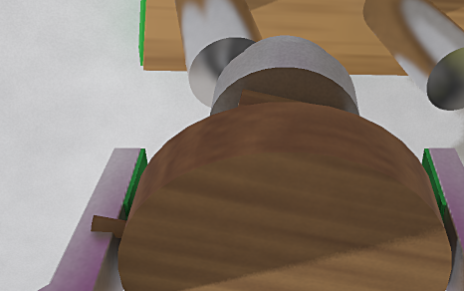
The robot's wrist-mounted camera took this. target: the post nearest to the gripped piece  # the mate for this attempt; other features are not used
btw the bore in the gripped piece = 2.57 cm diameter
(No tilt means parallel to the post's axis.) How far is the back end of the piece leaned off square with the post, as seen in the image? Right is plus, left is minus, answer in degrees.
-14°

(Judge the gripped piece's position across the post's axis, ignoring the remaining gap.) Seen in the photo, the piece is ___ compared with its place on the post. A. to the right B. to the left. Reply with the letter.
A
